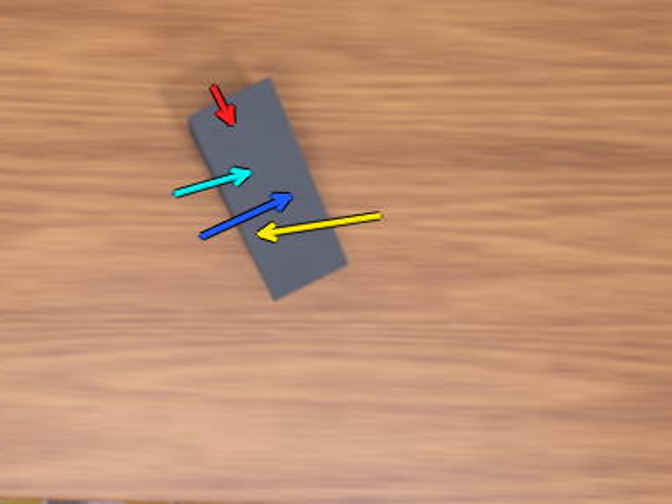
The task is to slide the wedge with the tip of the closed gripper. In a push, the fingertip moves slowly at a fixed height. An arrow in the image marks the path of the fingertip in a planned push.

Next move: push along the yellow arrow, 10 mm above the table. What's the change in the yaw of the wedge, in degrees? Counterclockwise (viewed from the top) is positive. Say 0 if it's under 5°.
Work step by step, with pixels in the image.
The push goes from (378, 215) to (260, 234).
In the image, it goes mostly left.
The center of mass is at (257, 169).
The push's line passes below the center of mass.
Pushing left, below the center of mass, turns it clockwise.
Answer: -39
